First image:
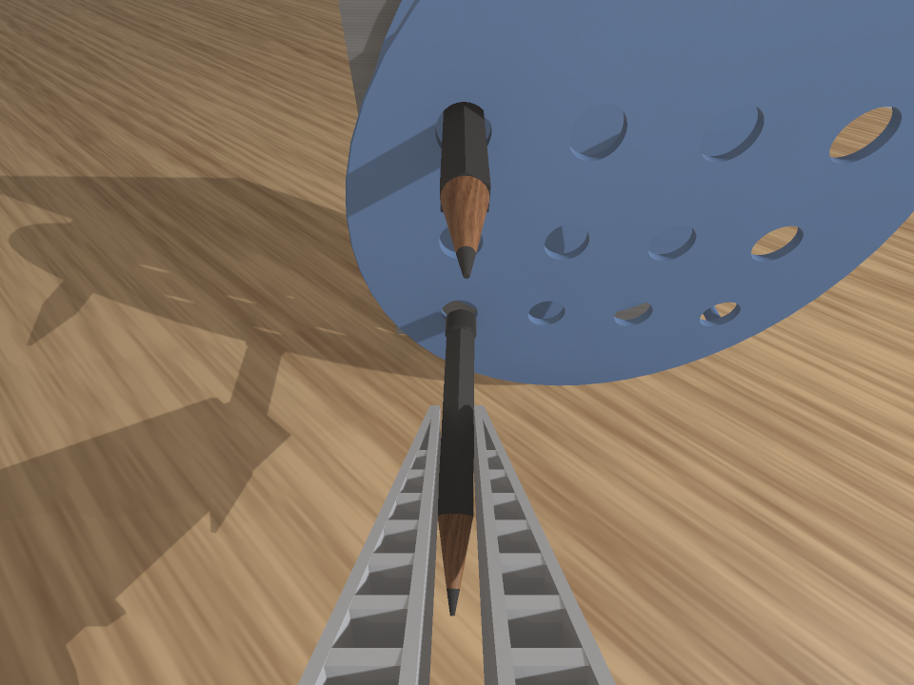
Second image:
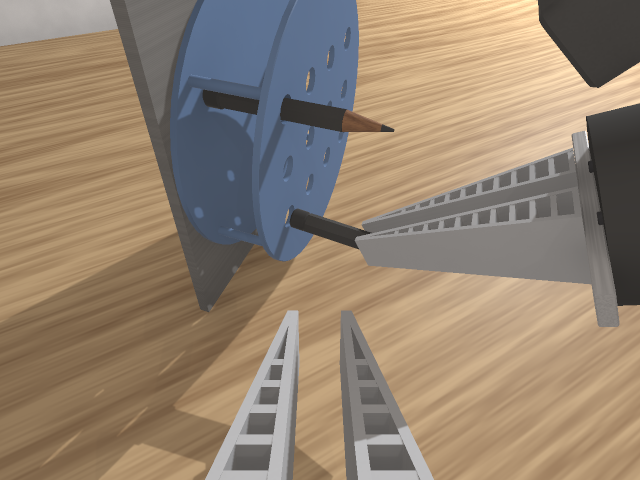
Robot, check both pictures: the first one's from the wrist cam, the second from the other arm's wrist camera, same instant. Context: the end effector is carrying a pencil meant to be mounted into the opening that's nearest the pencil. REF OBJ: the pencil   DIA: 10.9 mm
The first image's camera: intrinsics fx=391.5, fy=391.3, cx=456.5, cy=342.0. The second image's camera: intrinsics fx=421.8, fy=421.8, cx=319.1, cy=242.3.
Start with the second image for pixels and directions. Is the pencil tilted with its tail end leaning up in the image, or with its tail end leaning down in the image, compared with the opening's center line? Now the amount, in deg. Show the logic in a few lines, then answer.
Leading end at (292, 217)
30 mm back along its center line: (344, 234)
If it were straight, that would be at (345, 230)
The difference has a component of 3.7 px down in the image
At about 1.88 px/mm, that's 3.7 / 1.88 = 2.0 mm
Its tail end leans asin(2.0 / 30) = 4° that way, so its leading end points up in the image
So: 4° down
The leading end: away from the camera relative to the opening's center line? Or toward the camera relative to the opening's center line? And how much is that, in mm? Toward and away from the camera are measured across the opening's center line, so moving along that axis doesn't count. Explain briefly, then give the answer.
The second image: leading end at (292, 217), opening at (289, 216)
The first image: leading end at (461, 317), opening at (459, 312)
Let g be the gap along the axis, d the offset away from the second image's camera, and s the offset downward in the second image
s ≈ 0.0 mm
In the second image it looks 1.7 mm out along the axis: 0.95 g + 0.3 d = 1.7
In the first image it looks 0.5 mm across the axis (right is positive): 0.71 d - 0.7 s = 0.5
Solving: g = 1.6 mm, d = 0.7 mm
So: 0.7 mm away
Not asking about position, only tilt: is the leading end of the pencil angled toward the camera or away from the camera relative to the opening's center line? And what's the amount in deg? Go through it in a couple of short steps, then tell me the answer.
If it were straight, the pencil would be seen about 73° from end-on
It's seen about 74° from end-on
Its tail end leans 74 - 73 = 1° away from the camera, so its leading end points toward the camera
So: 1° toward
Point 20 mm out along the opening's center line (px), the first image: (459, 358)
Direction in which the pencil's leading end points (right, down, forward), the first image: [0.03, -0.83, 0.56]
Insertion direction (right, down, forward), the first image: [0.00, -0.79, 0.61]
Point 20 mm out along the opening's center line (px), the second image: (324, 225)
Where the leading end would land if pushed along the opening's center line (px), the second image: (290, 216)
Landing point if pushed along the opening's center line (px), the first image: (461, 313)
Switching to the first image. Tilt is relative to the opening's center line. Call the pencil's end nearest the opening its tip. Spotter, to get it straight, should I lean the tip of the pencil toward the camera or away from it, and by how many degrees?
Away from the camera, 4°
